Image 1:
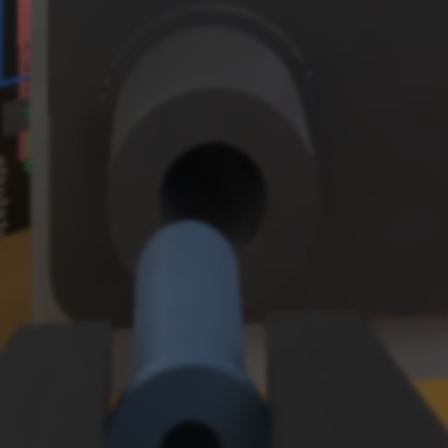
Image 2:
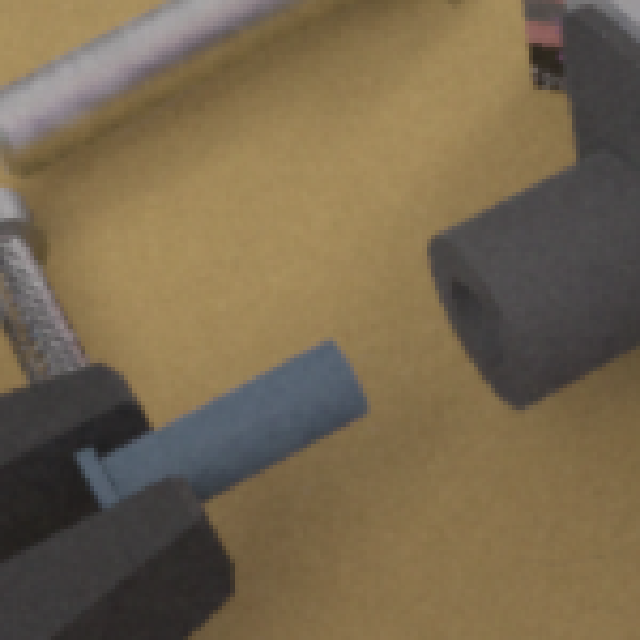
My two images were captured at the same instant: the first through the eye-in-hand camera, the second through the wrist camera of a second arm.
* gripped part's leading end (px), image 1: (187, 274)
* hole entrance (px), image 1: (213, 199)
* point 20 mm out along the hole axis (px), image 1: (217, 279)
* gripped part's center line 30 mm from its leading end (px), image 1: (190, 434)
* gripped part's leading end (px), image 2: (348, 376)
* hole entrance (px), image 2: (477, 323)
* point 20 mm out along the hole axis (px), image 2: (332, 400)
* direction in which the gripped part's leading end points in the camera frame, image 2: [0.80, -0.45, 0.40]
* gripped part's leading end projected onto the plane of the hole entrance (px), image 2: (465, 314)
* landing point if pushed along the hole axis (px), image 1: (186, 209)
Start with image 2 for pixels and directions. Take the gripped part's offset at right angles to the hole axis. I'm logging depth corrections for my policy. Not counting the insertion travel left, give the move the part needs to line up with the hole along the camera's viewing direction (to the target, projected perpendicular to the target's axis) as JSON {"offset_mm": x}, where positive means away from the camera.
{"offset_mm": -2.7}
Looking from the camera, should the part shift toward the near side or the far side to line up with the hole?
Near side
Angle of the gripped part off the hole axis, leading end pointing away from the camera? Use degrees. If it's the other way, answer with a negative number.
0
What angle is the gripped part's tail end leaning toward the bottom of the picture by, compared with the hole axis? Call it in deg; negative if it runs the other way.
0
